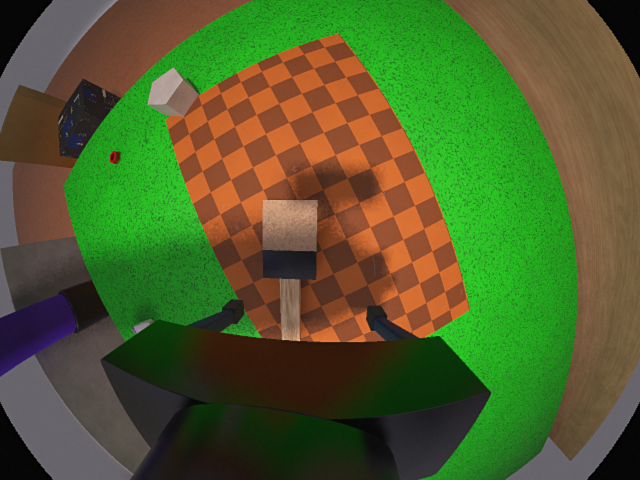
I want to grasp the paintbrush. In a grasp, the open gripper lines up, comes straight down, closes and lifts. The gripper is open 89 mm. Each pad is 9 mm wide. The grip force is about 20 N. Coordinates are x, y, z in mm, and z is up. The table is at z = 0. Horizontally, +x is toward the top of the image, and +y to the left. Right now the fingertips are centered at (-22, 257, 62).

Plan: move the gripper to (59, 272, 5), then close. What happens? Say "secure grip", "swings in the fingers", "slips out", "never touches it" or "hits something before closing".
secure grip

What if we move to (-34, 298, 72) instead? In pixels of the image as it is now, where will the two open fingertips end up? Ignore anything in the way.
(192, 321) and (308, 335)

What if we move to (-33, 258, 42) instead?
(251, 310) and (360, 315)

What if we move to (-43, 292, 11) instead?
(229, 304) and (318, 311)

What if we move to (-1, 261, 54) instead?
(240, 277) and (360, 283)

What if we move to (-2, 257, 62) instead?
(241, 282) and (368, 287)

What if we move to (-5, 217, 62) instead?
(297, 288) and (420, 289)

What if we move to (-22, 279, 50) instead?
(223, 300) and (335, 307)
